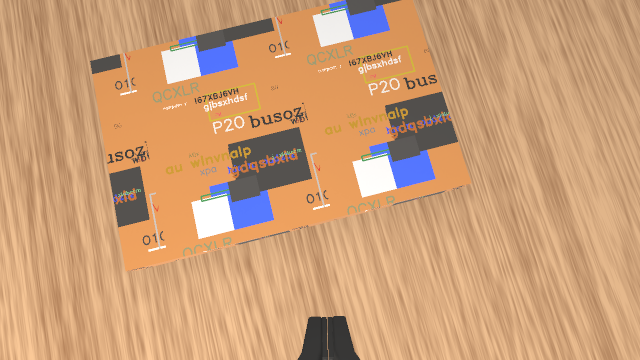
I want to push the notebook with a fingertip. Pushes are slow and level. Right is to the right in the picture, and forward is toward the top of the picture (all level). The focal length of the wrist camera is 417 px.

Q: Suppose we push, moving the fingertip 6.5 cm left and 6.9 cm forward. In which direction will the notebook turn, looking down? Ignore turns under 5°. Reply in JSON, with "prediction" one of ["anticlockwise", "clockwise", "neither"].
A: {"prediction": "clockwise"}

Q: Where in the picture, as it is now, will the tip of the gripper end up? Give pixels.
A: [166, 153]
